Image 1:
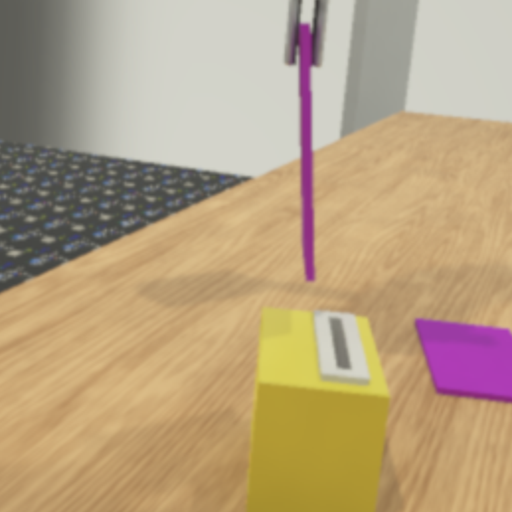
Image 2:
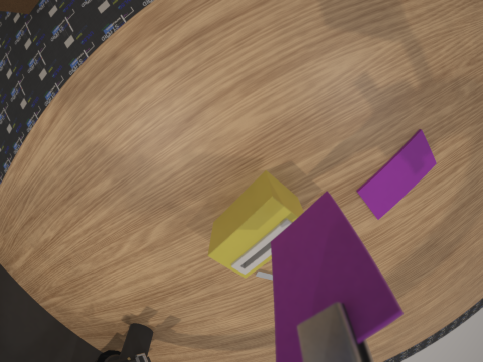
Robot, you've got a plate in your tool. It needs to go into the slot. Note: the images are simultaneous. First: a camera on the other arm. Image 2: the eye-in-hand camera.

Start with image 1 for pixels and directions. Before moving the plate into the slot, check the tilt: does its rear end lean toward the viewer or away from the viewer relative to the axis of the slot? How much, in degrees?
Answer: 1° away
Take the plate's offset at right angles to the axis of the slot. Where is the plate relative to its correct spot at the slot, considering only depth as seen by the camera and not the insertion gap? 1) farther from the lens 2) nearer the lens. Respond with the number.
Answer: 1
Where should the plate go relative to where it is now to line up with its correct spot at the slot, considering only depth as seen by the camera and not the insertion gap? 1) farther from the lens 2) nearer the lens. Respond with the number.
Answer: 2
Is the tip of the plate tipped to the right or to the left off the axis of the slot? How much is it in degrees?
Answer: 7° right
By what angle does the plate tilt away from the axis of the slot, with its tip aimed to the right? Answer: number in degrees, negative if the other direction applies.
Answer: 7
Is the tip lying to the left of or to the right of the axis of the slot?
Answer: Left
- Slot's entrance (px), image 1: [339, 340]
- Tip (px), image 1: [308, 265]
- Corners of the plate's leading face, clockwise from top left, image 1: [302, 250], [310, 249], [315, 282], [305, 282]
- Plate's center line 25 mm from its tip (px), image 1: [306, 204]
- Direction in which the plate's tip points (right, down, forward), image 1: [0.05, 0.98, 0.20]
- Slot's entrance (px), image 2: [264, 250]
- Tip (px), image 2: [299, 218]
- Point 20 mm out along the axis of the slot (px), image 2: [266, 268]
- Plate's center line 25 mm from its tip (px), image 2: [306, 240]
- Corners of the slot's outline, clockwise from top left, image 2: [240, 266], [286, 228], [290, 231], [244, 269]
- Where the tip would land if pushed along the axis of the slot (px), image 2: [295, 207]
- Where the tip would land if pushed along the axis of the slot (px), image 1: [304, 299]
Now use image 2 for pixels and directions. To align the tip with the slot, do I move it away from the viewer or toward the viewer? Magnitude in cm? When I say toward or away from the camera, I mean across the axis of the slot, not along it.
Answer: 3.28 cm away
